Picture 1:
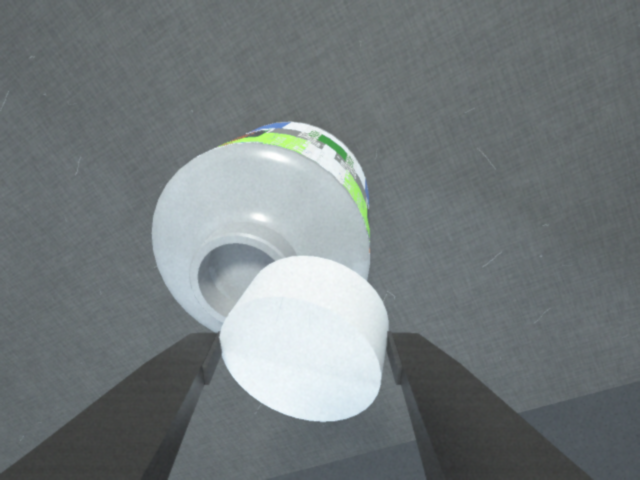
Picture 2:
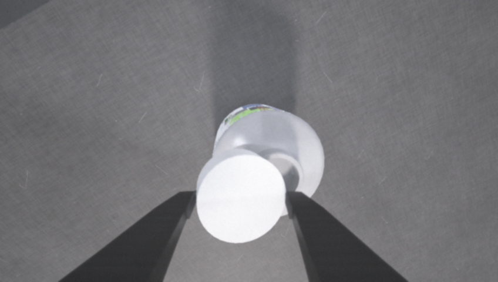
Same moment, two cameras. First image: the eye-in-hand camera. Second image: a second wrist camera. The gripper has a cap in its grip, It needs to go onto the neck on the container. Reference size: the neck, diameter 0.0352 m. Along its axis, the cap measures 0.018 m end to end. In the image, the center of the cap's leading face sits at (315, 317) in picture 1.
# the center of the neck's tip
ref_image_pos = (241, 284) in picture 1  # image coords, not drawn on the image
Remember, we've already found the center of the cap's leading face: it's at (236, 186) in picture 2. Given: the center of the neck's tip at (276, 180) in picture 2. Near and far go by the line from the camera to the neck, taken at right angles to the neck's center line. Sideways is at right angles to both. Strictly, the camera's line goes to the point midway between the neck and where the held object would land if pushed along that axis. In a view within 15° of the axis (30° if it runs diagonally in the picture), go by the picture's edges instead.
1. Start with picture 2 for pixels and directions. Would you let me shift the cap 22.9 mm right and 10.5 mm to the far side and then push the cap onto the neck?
Not yet. Tilt the cap's back end 10 deg left and 3 deg to the far side, pivoting on its leading end. Then make that move, and push it straight on.
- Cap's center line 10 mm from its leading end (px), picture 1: (305, 342)
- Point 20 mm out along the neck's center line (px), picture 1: (219, 321)
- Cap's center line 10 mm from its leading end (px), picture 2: (240, 193)
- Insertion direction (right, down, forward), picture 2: [-0.11, -0.24, 0.96]
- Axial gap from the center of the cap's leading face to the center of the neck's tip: 11.1 mm
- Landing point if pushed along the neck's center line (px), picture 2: (235, 178)
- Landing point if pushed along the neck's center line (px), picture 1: (320, 297)
